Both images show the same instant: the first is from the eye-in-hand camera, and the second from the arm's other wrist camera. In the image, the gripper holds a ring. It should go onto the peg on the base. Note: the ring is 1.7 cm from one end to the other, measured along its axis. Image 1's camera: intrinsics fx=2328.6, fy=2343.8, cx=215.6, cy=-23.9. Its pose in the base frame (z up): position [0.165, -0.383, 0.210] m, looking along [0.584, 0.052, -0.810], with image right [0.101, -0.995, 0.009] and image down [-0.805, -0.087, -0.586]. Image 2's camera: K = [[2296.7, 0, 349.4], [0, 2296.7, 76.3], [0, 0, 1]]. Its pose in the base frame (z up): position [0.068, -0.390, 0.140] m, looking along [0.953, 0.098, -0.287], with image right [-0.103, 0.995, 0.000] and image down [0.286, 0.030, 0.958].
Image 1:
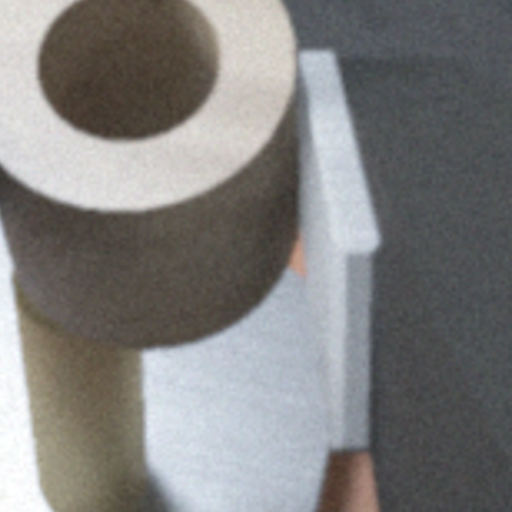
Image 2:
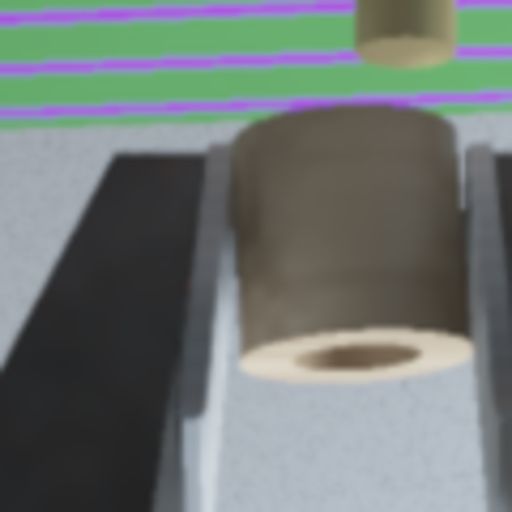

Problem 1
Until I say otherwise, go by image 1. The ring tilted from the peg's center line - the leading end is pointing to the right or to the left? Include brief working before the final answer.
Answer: Leading end at [152, 215]
10 mm back along its center line: [138, 126]
If it were straight, that would be at [150, 119]
The difference has a component of 11.7 px to the left
At about 18.81 px/mm, that's 11.7 / 18.81 = 0.6 mm
Its rear end leans asin(0.6 / 10) = 3° that way, so its leading end points to the right
=> right
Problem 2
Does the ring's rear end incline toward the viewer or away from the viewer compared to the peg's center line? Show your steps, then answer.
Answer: Leading end at [152, 215]
10 mm back along its center line: [138, 126]
If it were straight, that would be at [150, 119]
The difference has a component of 5.8 px toward the viewer
At about 16.02 px/mm, that's 5.8 / 16.02 = 0.4 mm
Its rear end leans asin(0.4 / 10) = 2° that way, so its leading end points away from the viewer
=> toward
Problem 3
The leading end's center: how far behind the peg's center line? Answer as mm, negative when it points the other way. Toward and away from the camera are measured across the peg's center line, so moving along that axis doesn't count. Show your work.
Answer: Image 1: leading end at [152, 215], peg at [75, 276]
Image 2: leading end at [343, 137], peg at [405, 52]
Let g be the gap along the axis, d the offset away from image 1's camera, and s the offset to the right in image 1
s ≈ 4.6 mm
In image 1 it looks 3.0 mm out along the axis: 0.48 g + 0.88 d - 0.03 s = 3.0
In image 2 it looks 6.2 mm out along the axis: 0.95 g + 0.3 d + 0.01 s = 6.2
Solving: g = 6.5 mm, d = 0.0 mm
=> 0.0
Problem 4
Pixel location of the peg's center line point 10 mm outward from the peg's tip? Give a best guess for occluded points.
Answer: [68, 188]
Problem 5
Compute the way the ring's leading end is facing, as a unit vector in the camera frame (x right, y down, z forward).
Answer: [0.05, 0.55, 0.83]
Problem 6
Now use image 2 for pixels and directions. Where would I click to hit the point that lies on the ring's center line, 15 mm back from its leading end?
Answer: [356, 335]
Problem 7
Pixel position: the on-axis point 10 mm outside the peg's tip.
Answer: [406, 182]
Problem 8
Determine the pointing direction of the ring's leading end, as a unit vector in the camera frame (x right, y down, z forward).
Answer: [-0.06, -0.94, 0.33]
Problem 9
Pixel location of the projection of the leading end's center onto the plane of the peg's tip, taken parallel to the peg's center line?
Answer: [343, 54]
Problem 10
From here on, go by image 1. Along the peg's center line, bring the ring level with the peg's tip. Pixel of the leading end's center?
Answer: [154, 270]
